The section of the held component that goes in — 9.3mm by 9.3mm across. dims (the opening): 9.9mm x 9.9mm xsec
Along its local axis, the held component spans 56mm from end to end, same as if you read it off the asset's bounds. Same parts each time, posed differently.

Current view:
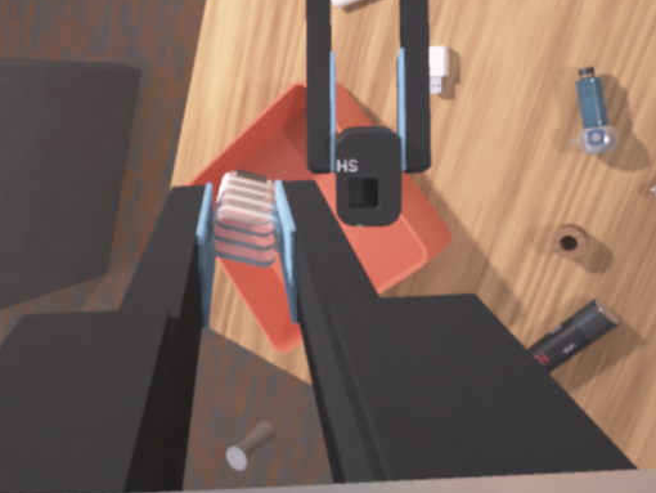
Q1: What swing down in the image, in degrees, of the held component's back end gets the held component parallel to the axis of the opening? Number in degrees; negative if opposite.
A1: +1
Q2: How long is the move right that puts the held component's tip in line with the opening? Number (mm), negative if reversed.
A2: +34
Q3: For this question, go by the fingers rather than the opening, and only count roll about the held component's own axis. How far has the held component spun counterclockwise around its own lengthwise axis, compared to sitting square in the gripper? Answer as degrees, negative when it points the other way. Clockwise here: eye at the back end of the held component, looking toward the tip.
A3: -16
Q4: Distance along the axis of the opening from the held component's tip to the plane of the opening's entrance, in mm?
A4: Can't tell exactly from nearly end-on: roughly 19 to 42 mm. A look from the side would settle it.

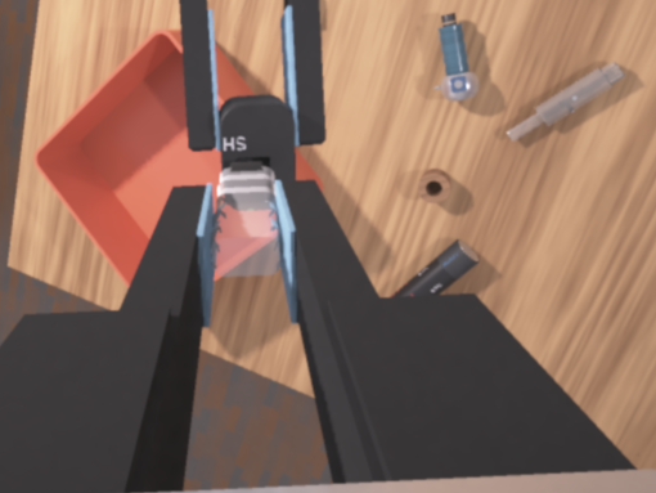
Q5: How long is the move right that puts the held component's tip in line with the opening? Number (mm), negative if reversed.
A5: +2
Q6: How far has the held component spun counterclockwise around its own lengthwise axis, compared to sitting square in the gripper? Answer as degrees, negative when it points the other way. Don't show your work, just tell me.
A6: 0
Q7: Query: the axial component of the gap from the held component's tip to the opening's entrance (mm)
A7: 3 mm

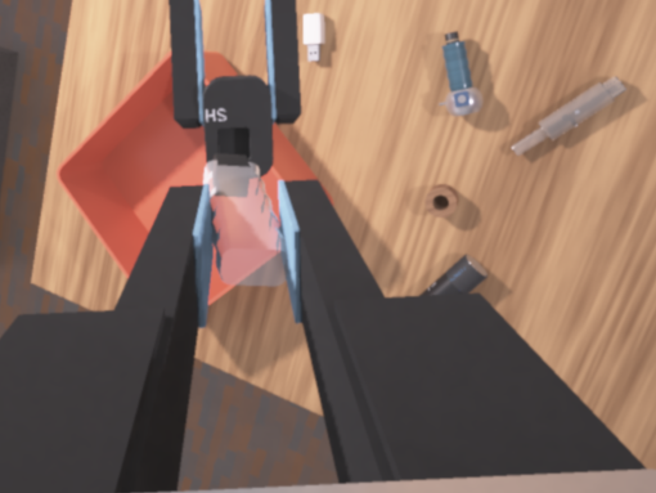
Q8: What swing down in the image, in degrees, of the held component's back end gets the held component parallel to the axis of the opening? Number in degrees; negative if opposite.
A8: -10
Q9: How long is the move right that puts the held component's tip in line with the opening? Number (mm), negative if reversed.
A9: +1
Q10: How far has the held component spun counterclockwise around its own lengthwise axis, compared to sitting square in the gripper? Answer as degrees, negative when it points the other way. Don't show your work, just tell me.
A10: -9
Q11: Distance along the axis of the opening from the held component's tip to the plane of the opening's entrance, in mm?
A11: Can't tell exactly from nearly end-on: roughly 10 to 31 mm. A look from the side would settle it.

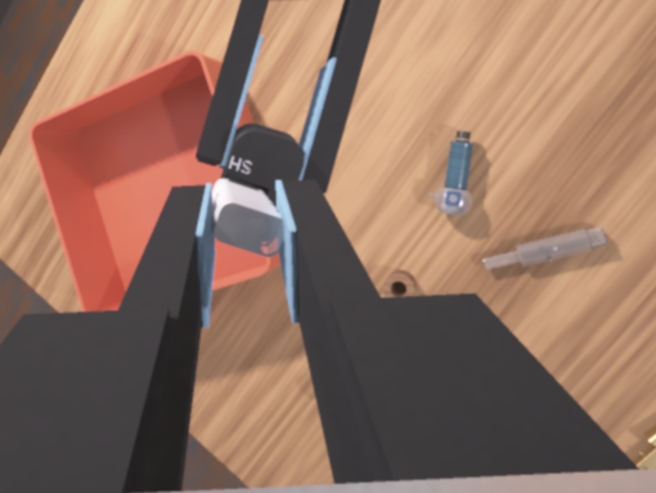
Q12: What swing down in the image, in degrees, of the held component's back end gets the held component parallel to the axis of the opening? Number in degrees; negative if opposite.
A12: +7
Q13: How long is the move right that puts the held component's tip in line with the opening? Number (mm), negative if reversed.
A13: +3
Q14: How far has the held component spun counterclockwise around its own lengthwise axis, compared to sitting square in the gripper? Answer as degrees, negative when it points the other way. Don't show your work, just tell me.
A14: -21
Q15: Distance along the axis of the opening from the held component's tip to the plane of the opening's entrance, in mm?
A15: Can't tell exactly from nearly end-on: roughly 0 to 12 mm. A look from the side would settle it.

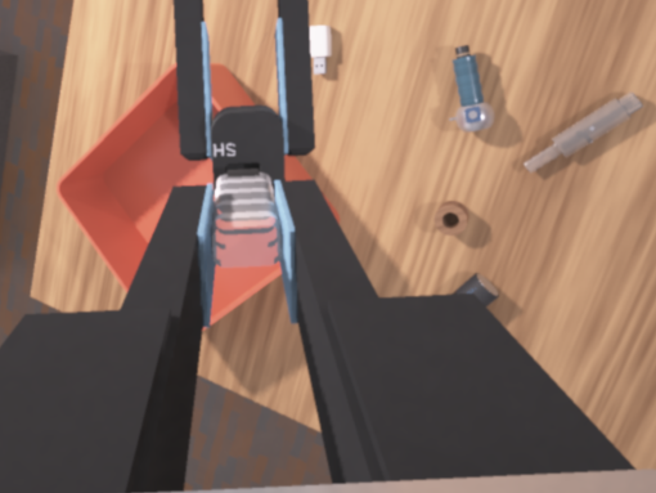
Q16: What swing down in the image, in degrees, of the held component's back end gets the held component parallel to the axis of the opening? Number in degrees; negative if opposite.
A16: 0
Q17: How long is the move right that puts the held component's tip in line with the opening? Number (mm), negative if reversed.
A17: 0
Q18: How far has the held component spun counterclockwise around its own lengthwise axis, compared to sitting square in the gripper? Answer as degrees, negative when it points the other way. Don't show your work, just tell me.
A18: 0
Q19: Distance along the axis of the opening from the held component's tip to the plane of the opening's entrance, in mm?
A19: Can't tell exactly from nearly end-on: roughly 0 to 16 mm. A look from the side would settle it.
